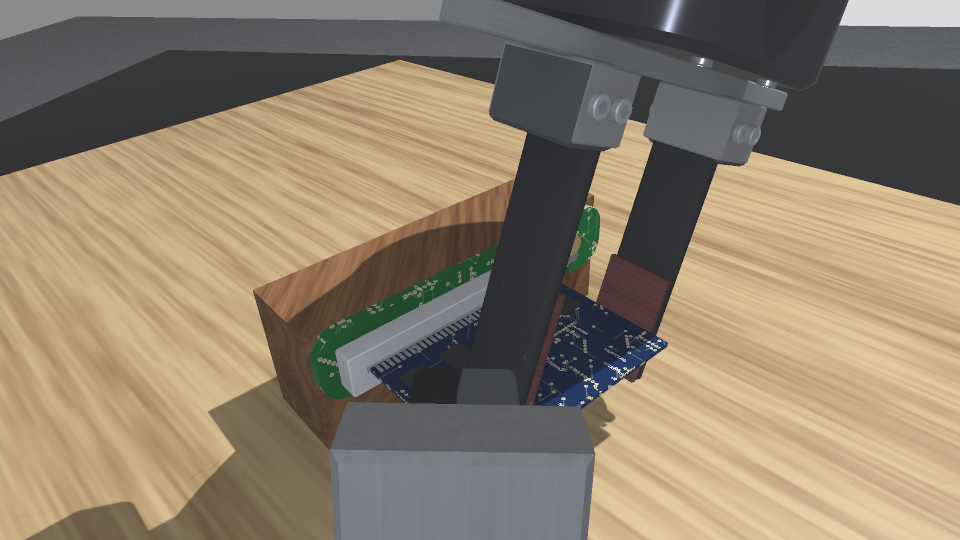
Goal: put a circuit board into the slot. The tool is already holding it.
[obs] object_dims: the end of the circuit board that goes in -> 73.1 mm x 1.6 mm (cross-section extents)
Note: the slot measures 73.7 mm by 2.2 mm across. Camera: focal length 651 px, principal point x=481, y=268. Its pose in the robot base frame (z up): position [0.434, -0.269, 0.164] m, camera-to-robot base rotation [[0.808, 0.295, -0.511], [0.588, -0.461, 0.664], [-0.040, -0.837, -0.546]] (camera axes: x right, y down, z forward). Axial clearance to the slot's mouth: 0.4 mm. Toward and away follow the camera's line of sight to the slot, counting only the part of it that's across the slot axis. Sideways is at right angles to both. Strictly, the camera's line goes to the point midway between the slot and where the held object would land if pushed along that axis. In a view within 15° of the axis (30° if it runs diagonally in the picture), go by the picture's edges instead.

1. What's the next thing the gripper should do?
It's lined up and straight, so push it straight in.
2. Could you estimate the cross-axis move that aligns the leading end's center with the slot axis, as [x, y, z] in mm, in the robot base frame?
[0.0, 0.0, -0.2]
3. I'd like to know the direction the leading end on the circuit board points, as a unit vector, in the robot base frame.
[-0.97, 0.23, 0.00]
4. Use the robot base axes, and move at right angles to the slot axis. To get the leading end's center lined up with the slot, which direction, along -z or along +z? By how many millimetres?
-z, 0.2 mm
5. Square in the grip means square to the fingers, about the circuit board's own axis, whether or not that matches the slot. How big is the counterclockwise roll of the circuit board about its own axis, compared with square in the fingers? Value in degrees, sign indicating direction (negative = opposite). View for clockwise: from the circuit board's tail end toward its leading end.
+21
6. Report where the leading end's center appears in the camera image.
x=465, y=318
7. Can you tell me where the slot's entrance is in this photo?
x=464, y=318
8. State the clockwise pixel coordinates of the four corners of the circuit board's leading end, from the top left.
x=374, y=365, x=541, y=275, x=541, y=278, x=374, y=369
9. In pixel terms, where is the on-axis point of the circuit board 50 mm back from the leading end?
x=579, y=398
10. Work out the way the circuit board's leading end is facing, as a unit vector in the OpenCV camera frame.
[-0.65, -0.39, 0.65]
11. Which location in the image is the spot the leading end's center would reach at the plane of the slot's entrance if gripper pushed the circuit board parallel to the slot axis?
x=464, y=317
